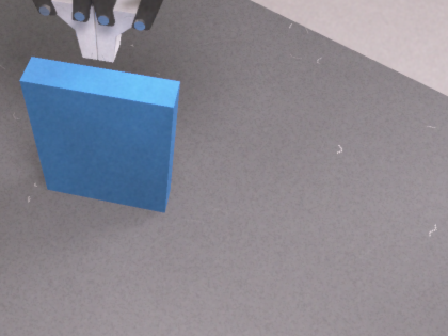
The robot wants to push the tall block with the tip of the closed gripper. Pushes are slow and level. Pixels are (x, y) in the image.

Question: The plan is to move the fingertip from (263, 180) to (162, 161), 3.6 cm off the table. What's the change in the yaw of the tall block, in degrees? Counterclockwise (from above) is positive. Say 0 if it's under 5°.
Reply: 0
